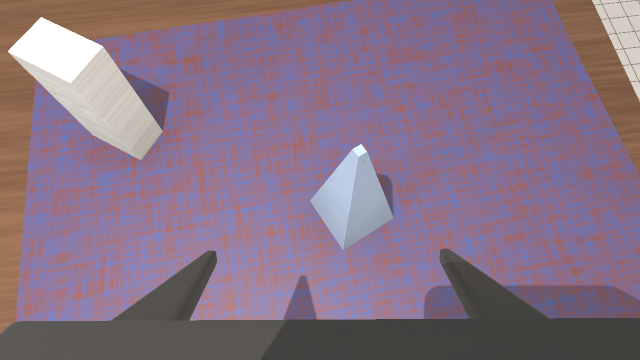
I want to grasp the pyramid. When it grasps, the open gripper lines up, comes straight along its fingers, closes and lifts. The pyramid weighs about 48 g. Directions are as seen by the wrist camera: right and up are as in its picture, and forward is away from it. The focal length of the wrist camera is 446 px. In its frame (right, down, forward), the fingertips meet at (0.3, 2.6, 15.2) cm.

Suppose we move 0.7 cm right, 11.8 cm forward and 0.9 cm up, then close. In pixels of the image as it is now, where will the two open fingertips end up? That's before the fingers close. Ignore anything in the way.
(273, 208) and (398, 207)

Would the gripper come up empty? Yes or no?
Yes

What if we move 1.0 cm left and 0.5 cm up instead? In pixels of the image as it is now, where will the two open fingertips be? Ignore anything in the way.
(187, 242) and (409, 241)

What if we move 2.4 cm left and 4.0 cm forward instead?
(182, 241) and (359, 239)

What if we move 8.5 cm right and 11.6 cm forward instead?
(402, 223) and (529, 222)

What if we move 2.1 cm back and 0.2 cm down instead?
(200, 275) and (459, 273)
